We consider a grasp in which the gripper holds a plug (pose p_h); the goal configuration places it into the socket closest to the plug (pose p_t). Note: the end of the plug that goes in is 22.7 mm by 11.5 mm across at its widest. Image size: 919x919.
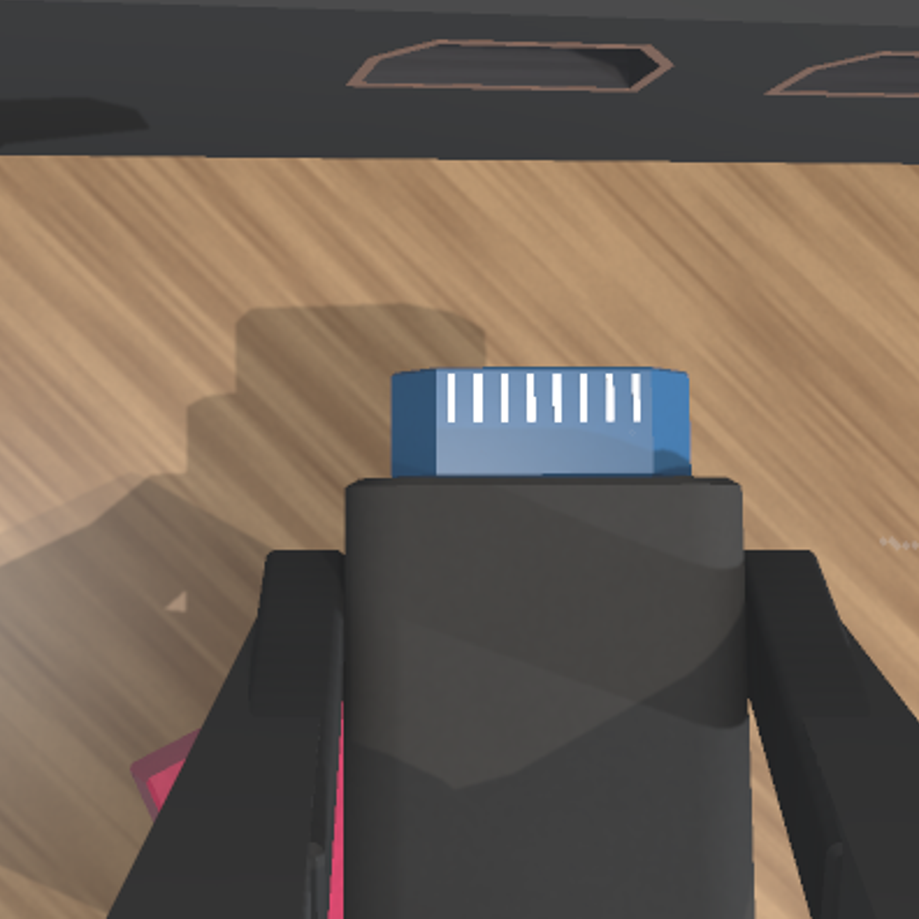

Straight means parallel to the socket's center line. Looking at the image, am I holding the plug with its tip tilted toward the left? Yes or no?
No
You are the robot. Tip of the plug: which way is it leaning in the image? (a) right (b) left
a
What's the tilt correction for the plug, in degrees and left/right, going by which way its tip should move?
2.4° left
